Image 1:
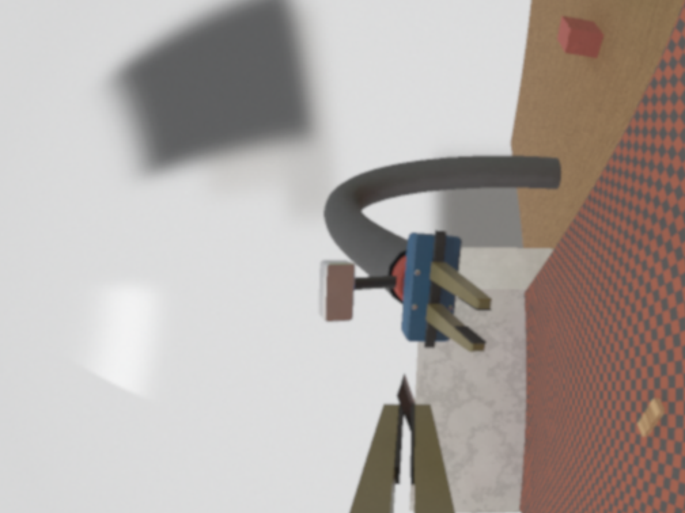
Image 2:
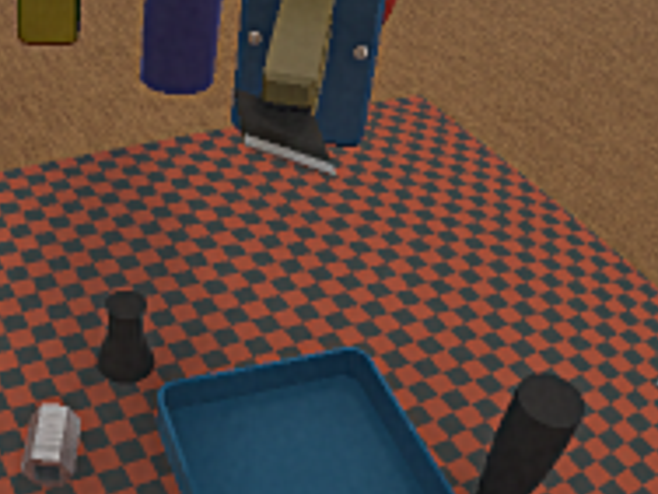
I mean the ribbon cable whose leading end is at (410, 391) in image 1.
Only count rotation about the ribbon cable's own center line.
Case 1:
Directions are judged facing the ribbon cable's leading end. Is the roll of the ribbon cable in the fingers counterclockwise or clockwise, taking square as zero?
Clockwise

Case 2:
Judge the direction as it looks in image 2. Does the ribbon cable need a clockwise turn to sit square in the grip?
No

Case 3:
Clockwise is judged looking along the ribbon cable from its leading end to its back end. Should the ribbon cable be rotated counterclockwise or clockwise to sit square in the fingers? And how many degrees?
Counterclockwise, 18°
